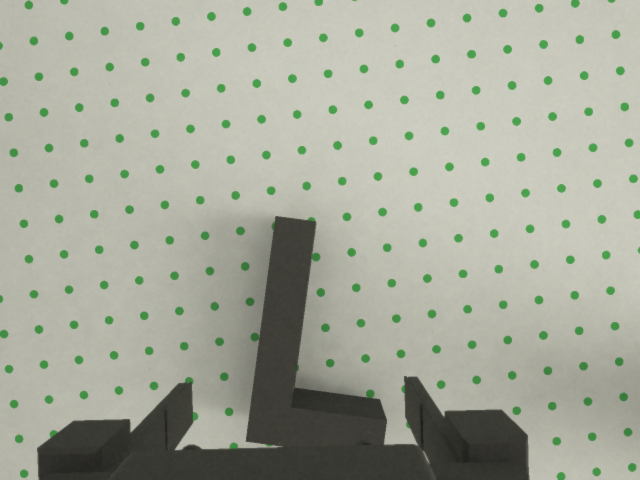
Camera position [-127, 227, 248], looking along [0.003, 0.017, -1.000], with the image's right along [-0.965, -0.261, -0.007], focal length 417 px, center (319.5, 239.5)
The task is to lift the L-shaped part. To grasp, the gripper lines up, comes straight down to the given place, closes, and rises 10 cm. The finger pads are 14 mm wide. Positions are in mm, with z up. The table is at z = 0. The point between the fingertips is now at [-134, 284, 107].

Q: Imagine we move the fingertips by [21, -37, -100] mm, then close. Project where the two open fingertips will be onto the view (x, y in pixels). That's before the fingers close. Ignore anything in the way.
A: [227, 262] and [352, 258]

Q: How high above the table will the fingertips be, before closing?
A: 7 mm

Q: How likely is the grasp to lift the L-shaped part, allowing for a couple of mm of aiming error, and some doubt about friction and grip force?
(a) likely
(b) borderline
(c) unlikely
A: a

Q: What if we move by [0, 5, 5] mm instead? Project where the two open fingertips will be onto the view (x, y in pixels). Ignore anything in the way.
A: [183, 424] and [403, 418]

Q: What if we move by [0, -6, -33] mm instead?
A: [221, 356] and [392, 352]

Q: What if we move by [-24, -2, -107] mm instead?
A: [287, 336] and [408, 333]

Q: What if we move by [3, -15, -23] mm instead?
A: [212, 339] and [395, 334]

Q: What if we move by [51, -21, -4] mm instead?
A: [72, 300] and [277, 295]

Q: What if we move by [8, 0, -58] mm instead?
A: [215, 349] and [365, 344]

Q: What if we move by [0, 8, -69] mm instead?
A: [231, 362] and [373, 358]
